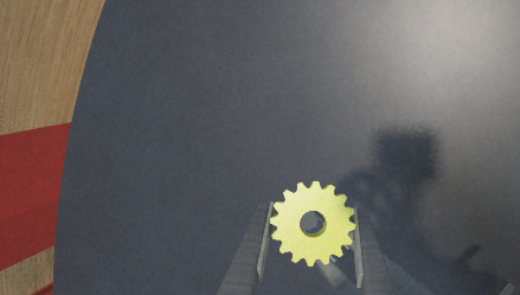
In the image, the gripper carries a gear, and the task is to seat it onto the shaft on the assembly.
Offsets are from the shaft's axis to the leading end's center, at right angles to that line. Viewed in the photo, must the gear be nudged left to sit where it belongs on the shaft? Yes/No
Yes

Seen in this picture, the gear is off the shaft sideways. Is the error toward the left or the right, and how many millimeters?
Toward the right, 2.0 mm

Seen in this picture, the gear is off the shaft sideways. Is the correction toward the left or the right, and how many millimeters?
Toward the left, 2.0 mm

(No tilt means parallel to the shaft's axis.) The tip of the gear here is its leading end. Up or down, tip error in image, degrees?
Up 5°
